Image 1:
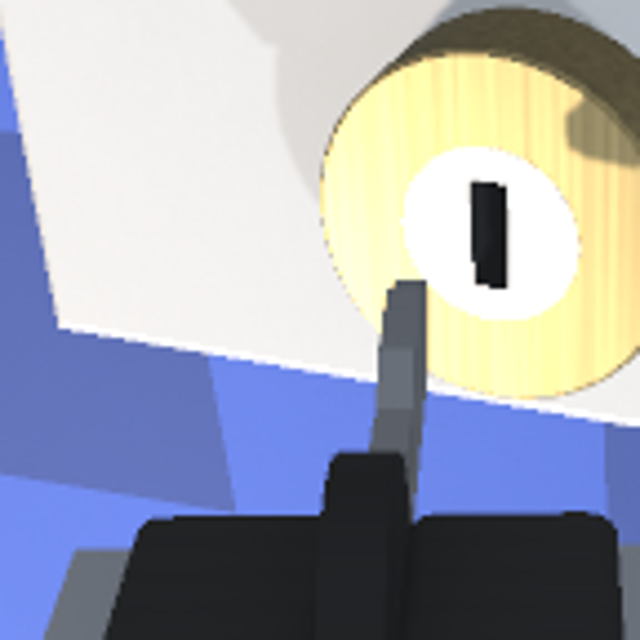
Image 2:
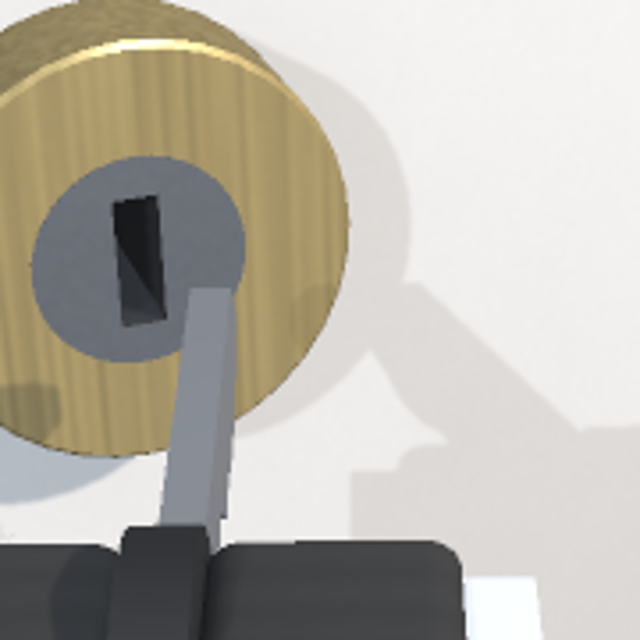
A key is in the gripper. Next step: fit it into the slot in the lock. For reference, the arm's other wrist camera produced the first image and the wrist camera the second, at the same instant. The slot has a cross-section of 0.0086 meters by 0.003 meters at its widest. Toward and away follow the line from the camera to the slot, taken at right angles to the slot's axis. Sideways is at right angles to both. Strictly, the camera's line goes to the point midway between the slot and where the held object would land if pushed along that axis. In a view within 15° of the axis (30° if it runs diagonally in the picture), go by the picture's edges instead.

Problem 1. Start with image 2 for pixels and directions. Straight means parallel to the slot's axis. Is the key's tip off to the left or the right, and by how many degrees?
The right, 19.8°

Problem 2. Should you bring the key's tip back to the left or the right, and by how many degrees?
The left, 19.8°

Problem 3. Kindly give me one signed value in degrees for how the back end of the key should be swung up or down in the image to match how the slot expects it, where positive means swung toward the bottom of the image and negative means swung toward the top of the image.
-2.2°

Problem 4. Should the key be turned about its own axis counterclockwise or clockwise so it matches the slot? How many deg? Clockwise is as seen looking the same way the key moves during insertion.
0.0 deg

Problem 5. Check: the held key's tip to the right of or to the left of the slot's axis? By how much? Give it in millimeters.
right, 1.9 mm
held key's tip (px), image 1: [411, 295]
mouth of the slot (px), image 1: [490, 235]
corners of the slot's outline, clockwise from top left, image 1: [469, 179], [507, 184], [510, 290], [473, 285]
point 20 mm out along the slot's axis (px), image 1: [381, 366]
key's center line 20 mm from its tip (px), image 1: [394, 445]
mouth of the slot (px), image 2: [139, 261]
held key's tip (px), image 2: [216, 325]
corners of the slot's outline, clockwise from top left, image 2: [111, 201], [157, 194], [166, 319], [122, 327]
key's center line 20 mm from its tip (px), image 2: [196, 509]
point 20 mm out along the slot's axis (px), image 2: [233, 405]
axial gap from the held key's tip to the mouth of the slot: 10.3 mm
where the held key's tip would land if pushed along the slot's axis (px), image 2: [169, 256]
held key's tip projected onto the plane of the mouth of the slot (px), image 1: [465, 232]
